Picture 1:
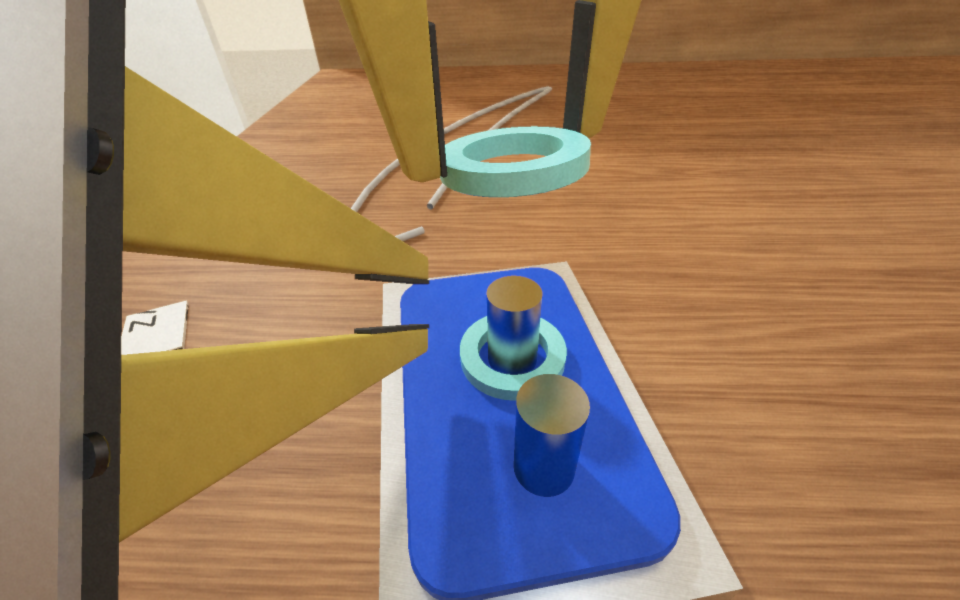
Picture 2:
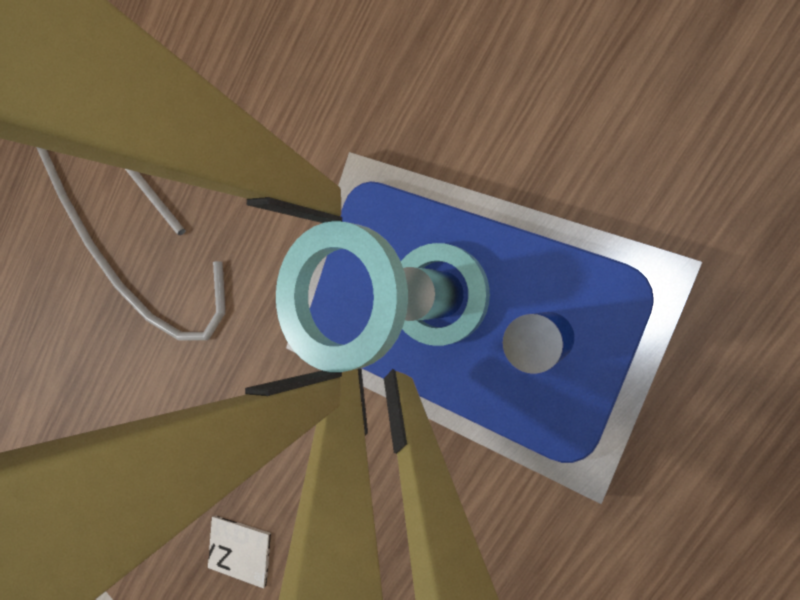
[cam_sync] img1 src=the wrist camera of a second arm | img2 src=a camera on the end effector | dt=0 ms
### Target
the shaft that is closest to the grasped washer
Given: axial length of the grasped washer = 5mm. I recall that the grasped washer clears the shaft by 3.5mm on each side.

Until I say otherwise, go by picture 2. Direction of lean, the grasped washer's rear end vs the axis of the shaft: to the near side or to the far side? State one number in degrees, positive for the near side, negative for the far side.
-7

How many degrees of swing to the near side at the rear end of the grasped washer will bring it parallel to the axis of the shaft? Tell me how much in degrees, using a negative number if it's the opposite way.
+7

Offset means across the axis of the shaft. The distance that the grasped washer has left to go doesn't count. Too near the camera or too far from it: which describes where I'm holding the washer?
Too far from it.

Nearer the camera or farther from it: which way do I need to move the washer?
Nearer the camera.
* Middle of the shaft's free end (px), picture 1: (514, 292)
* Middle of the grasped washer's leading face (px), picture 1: (513, 169)
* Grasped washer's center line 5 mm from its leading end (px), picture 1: (512, 148)
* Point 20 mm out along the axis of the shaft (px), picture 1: (516, 236)
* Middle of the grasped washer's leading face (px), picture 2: (345, 296)
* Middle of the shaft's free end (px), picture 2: (409, 293)
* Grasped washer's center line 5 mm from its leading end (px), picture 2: (333, 296)
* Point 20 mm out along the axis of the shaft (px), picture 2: (381, 293)
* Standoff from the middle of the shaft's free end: 39.2 mm
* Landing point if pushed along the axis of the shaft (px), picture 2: (407, 296)
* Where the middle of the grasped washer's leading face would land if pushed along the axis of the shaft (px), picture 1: (510, 292)

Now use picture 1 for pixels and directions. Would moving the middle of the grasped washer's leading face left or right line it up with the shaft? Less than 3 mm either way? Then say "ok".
ok

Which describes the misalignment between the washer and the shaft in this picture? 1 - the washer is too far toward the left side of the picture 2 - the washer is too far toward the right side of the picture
1
